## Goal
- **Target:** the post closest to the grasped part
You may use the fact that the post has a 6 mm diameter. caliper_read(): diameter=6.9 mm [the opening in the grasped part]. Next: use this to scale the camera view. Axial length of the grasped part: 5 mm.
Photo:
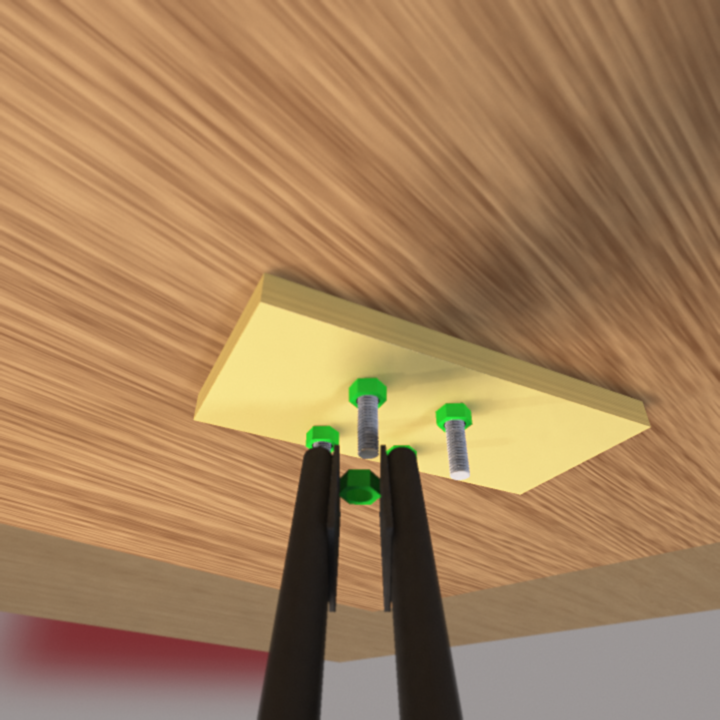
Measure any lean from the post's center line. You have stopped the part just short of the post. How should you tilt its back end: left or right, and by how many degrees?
Right, 3°
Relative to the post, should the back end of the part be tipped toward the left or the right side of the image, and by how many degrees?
Toward the right side, 3 degrees
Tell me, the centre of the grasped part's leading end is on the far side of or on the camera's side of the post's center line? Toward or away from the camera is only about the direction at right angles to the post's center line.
camera's side
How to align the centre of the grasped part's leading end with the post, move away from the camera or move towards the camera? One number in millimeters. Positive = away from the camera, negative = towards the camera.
1.0
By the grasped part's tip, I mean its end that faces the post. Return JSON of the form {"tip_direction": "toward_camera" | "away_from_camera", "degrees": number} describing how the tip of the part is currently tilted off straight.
{"tip_direction": "away_from_camera", "degrees": 7}
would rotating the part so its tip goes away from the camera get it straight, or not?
no
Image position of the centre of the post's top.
[368, 454]
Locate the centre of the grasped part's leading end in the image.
[360, 478]
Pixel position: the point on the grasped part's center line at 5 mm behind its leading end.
[359, 495]
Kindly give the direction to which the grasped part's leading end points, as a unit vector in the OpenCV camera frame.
[0.05, -0.74, 0.67]
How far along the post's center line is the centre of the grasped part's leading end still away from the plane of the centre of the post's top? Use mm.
7.1 mm
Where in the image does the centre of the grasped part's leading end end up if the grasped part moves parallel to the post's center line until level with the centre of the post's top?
[360, 453]
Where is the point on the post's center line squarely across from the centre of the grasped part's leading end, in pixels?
[368, 479]
